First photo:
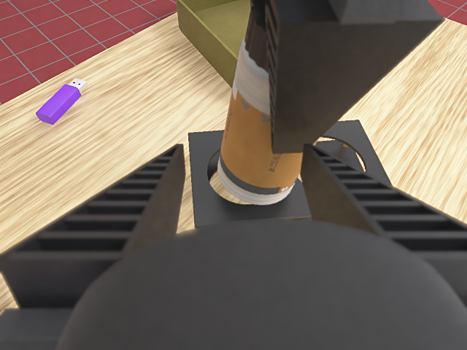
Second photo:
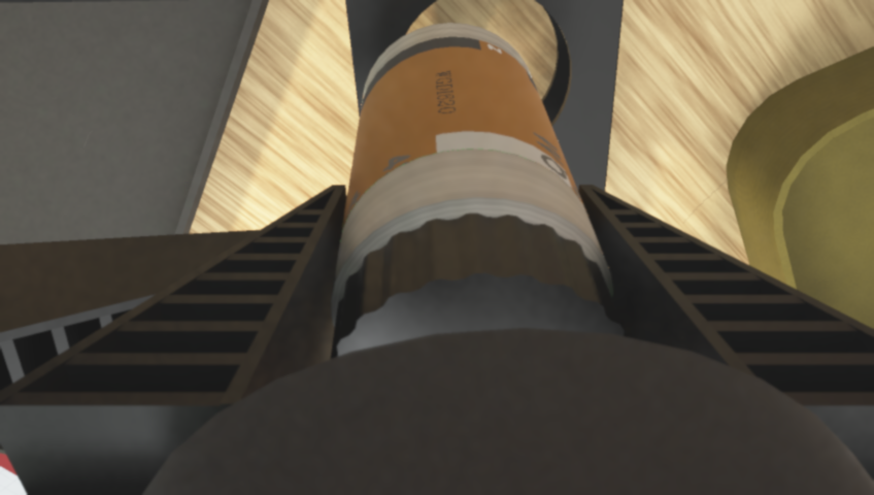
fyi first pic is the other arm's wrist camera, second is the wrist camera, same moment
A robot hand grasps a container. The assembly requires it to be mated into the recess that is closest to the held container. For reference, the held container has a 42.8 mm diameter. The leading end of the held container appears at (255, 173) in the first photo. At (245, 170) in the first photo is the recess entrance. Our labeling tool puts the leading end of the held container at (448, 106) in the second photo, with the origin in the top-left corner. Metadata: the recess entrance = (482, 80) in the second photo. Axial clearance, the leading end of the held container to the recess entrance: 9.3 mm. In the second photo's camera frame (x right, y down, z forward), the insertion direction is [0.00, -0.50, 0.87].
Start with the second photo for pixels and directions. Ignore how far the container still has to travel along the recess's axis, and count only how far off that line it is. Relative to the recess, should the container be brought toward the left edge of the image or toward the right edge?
It should be brought toward the right edge.

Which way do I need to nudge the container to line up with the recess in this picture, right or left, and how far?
Right, 9.5 mm

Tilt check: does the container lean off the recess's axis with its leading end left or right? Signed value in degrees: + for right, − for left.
0

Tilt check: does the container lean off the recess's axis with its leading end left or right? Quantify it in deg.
0 degrees

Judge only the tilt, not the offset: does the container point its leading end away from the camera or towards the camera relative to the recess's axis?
towards

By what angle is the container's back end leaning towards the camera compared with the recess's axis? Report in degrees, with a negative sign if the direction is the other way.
-7

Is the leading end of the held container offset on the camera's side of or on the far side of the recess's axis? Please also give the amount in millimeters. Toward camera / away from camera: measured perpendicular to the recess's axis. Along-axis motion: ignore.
2.2 mm to the far side

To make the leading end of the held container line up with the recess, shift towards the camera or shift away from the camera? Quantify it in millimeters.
2.2 mm towards

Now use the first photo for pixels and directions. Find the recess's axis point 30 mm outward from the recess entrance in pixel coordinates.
(249, 137)

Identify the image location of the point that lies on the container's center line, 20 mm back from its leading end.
(263, 150)

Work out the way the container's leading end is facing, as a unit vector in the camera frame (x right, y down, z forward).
[-0.14, 0.61, 0.78]

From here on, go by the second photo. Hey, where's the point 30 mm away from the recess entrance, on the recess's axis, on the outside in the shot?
(492, 119)

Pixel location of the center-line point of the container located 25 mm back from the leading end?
(454, 156)

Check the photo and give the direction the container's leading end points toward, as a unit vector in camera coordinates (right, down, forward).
[-0.03, -0.60, 0.80]

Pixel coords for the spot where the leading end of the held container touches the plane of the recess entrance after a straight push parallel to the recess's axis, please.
(448, 95)

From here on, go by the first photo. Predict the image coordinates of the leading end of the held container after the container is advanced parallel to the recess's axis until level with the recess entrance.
(253, 183)

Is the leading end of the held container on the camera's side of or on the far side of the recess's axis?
camera's side
